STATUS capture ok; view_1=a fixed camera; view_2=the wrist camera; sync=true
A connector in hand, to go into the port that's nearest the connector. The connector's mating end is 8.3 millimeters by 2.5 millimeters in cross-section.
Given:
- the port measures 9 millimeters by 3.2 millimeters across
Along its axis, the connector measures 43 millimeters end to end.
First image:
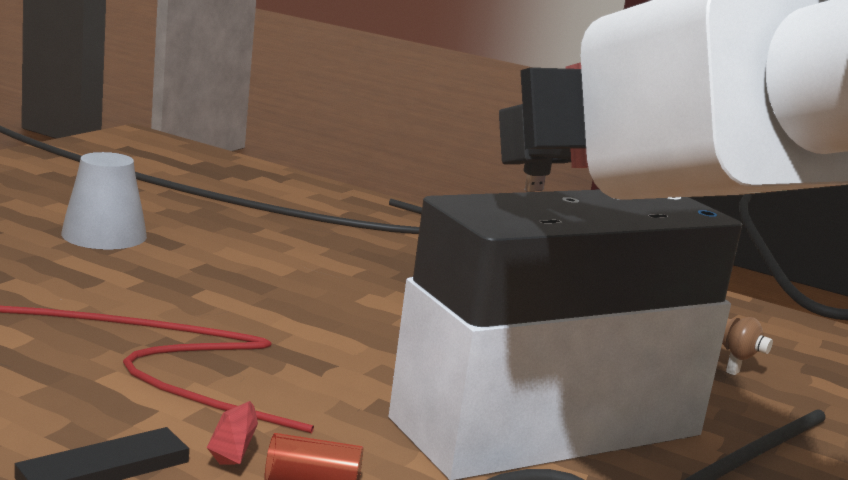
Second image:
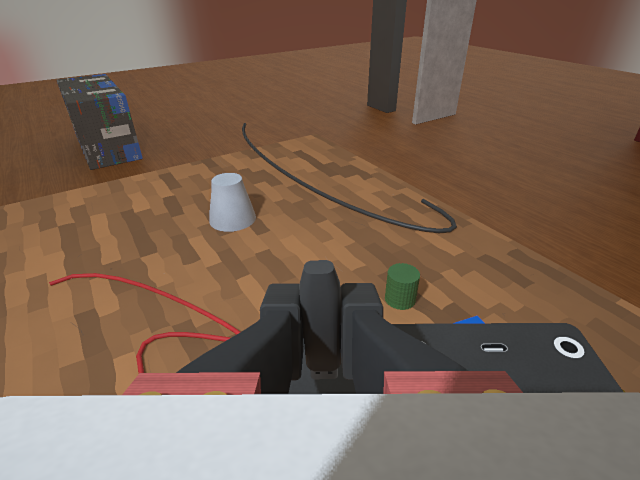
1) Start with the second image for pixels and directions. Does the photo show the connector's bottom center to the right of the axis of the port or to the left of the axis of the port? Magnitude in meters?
left, 0.0079 m
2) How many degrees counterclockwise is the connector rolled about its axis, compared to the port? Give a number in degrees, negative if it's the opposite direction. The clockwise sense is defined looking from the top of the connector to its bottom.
0
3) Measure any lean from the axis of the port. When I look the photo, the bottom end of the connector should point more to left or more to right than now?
left
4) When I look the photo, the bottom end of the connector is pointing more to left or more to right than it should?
right
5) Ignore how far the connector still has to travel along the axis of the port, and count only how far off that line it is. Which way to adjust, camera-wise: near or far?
Near.
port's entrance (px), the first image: (550, 221)
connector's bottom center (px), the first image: (533, 190)
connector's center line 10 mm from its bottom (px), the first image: (537, 165)
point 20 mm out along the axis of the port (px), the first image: (558, 172)
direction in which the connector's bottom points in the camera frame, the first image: [-0.11, 0.93, 0.36]
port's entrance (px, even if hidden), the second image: (348, 409)
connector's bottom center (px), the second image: (324, 376)
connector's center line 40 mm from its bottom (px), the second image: (319, 277)
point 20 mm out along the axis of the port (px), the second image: (351, 368)
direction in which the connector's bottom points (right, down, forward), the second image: [0.04, 0.81, 0.59]
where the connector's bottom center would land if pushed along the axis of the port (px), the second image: (324, 399)
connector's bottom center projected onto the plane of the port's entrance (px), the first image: (529, 219)
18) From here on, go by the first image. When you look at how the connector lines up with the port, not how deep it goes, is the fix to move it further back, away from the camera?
Yes
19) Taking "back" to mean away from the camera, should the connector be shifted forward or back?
back
